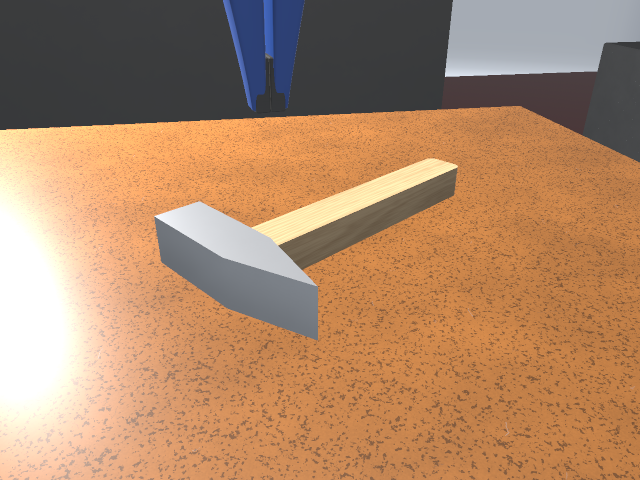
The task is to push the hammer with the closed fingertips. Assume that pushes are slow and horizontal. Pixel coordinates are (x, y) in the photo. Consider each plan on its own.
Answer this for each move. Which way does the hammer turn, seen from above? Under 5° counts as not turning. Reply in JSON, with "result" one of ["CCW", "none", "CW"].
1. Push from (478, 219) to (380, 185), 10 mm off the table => {"result": "CCW"}
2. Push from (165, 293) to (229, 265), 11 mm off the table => {"result": "none"}
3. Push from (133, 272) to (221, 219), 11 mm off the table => {"result": "CW"}
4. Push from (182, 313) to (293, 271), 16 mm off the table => {"result": "CCW"}
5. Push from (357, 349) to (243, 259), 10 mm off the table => {"result": "none"}
